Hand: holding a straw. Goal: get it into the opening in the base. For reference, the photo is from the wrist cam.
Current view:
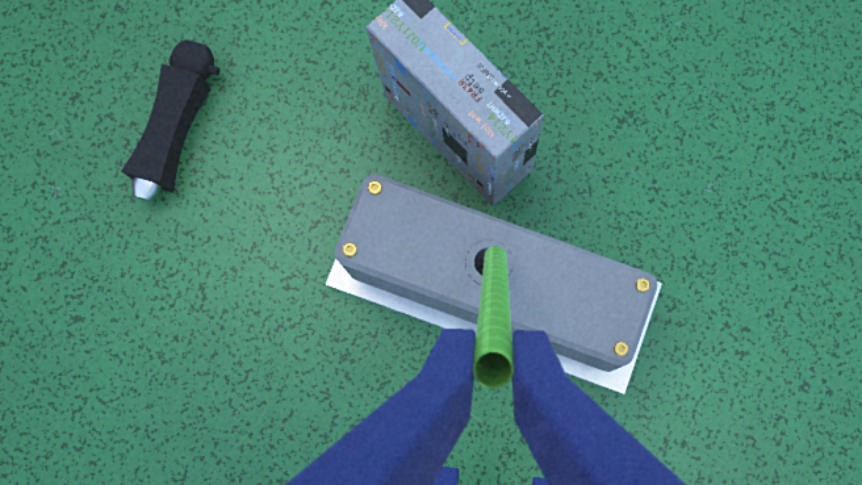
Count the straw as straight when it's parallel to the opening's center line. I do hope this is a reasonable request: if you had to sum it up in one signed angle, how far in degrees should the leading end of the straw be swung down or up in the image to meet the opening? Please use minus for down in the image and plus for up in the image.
-21°
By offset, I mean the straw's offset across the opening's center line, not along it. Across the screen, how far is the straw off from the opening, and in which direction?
2 mm to the right
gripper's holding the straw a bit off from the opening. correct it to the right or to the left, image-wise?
to the left
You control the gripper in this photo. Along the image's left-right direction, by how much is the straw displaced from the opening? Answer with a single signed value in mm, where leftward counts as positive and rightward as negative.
-2 mm
